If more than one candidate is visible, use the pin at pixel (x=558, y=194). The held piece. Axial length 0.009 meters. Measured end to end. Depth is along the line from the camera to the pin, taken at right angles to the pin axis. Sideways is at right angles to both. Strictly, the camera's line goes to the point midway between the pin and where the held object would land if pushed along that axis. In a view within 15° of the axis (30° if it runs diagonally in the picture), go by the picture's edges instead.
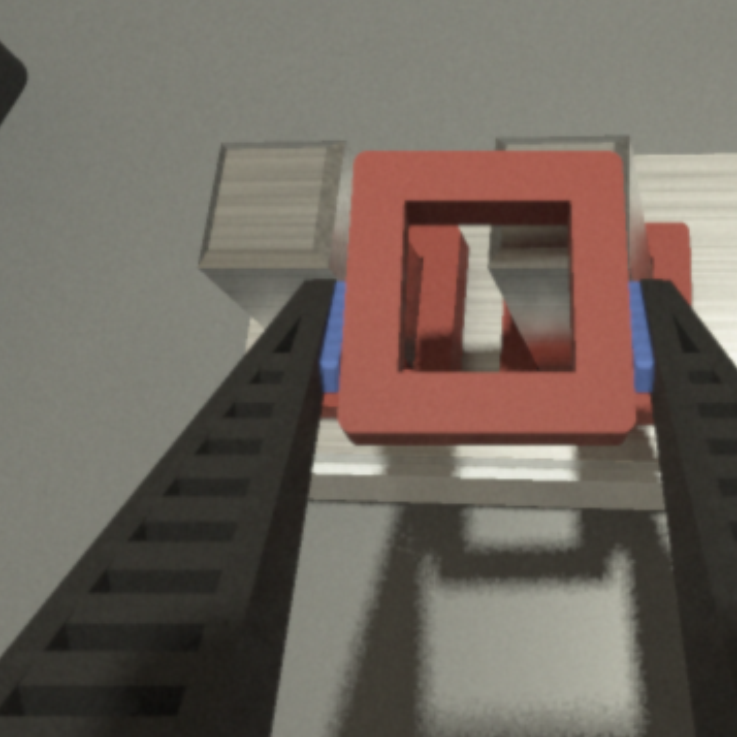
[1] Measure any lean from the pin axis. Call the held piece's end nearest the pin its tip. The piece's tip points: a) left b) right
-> a
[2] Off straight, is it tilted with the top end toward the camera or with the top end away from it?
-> Top toward
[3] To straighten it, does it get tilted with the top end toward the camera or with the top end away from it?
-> Top away
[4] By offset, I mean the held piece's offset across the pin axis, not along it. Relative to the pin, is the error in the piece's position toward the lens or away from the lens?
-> Toward the lens
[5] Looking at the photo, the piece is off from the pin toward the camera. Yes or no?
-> Yes
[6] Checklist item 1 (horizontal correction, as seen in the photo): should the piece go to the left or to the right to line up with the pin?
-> Right
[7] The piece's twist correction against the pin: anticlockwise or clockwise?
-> The twist correction is clockwise.
